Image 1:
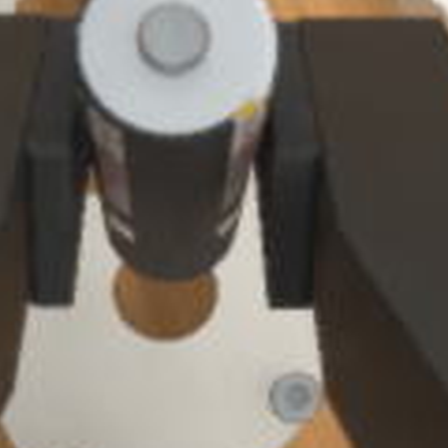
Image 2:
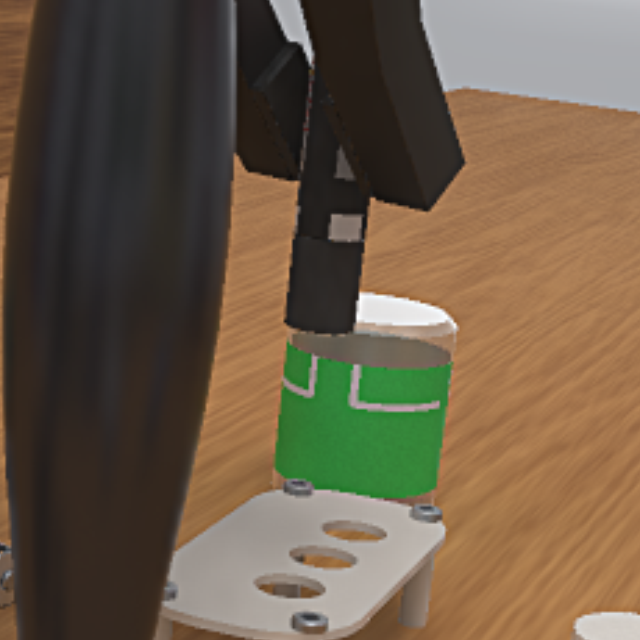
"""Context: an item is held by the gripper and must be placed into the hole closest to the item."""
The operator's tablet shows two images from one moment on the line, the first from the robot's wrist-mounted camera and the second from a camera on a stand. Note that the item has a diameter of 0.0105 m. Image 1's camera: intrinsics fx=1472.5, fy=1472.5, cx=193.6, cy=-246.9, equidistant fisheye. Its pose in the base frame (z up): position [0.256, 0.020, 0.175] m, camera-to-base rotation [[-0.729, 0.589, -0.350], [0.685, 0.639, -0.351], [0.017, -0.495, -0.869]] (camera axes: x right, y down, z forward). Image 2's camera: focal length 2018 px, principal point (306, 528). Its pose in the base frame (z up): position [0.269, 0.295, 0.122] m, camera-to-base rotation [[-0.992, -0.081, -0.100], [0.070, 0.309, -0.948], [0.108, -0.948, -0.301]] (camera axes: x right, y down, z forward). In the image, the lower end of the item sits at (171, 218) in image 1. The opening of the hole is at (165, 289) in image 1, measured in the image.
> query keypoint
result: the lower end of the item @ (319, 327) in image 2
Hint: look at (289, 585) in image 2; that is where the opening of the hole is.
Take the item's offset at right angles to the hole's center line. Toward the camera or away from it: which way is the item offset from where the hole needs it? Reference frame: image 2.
Toward

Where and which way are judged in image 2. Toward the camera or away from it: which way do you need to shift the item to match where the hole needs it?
Away

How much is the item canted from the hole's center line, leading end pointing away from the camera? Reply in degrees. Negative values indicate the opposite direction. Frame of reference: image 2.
0.0
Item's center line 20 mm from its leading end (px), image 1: (172, 157)
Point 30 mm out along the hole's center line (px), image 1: (164, 236)
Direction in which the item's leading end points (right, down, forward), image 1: [-0.02, 0.50, 0.87]
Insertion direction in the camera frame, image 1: [-0.02, 0.50, 0.87]
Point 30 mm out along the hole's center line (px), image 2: (311, 397)
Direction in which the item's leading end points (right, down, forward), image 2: [-0.11, 0.95, 0.30]
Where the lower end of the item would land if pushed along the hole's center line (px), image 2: (290, 587)
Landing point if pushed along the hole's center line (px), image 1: (170, 295)
